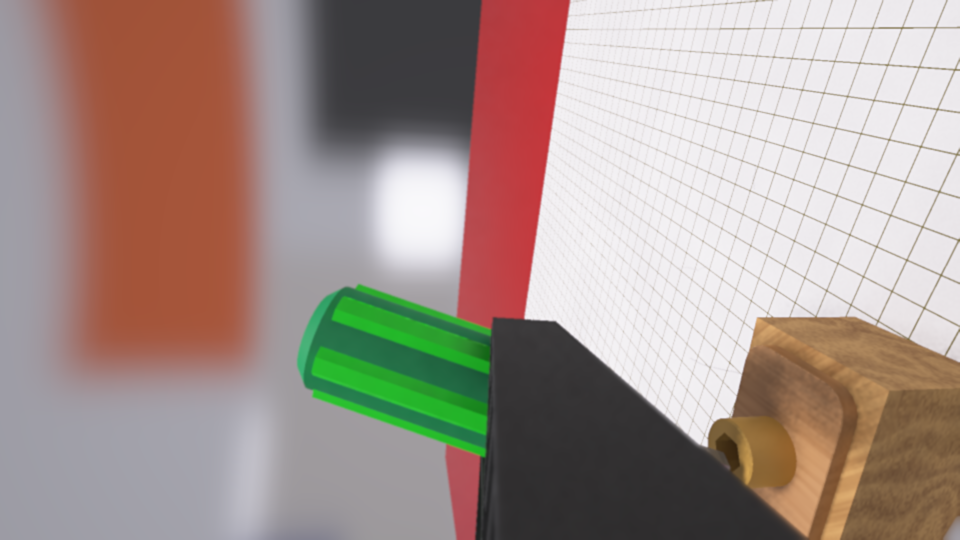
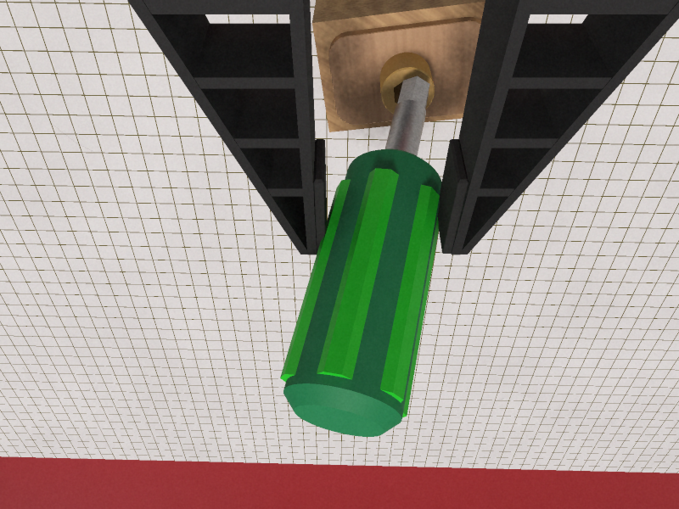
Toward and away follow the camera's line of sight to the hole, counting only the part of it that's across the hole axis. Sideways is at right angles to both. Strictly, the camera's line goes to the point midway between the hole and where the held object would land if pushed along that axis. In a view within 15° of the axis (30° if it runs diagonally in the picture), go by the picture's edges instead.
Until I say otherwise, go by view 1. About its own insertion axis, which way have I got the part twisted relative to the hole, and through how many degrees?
Clockwise, through 7 degrees.
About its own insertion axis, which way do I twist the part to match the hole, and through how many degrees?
Counterclockwise, through 7 degrees.
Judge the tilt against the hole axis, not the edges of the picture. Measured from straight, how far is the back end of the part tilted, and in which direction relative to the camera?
3°, away from the camera
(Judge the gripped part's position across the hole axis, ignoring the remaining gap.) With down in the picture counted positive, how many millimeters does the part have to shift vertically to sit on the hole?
-4.0 mm
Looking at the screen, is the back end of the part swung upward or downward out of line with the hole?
upward
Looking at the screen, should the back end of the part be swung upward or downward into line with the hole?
downward
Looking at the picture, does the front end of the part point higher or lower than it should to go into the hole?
lower
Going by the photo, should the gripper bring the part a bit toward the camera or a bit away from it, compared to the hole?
A bit away from the camera, 1.2 mm.
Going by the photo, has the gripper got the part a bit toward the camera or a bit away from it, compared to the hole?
A bit toward the camera, 1.2 mm.
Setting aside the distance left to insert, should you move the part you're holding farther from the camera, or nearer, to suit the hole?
Farther
